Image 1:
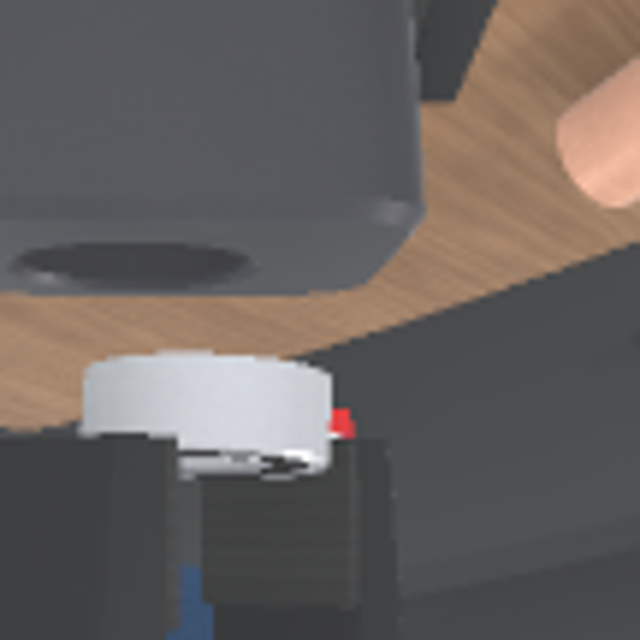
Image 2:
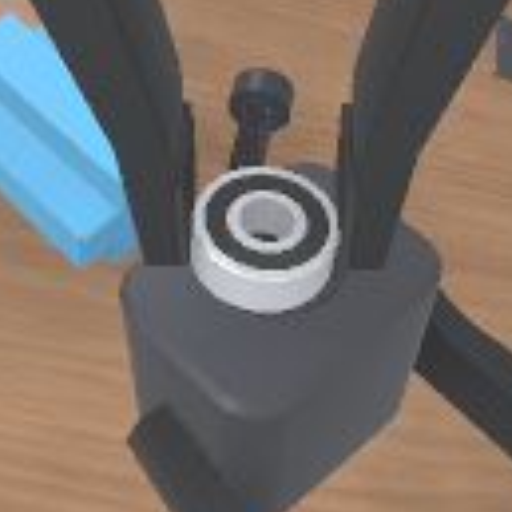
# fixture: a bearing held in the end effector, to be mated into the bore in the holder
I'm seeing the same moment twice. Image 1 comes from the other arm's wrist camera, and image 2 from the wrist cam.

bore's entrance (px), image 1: (133, 268)
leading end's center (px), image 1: (207, 378)
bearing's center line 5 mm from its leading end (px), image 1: (205, 435)
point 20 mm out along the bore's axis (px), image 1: (131, 492)
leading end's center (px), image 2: (261, 252)
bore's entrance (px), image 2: (274, 261)
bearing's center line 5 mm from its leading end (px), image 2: (265, 231)
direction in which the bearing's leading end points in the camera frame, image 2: [-0.10, 0.63, 0.77]
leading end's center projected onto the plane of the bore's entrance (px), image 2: (259, 294)
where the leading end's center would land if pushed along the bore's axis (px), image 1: (207, 261)

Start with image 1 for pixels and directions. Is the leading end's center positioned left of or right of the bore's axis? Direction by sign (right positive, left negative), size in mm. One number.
6.5

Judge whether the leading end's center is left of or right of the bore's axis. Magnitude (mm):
right, 6.5 mm

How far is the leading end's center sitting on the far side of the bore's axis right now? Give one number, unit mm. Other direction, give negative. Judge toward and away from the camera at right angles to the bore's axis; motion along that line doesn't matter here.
-3.1

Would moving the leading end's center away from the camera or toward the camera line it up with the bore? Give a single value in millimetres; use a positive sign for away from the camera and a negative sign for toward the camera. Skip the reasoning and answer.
3.1

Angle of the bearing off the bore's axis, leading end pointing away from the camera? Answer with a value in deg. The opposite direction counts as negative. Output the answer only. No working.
4

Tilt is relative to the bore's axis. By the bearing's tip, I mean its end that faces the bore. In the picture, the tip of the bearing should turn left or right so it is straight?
left

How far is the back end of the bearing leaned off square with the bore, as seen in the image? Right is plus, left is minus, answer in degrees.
-3°
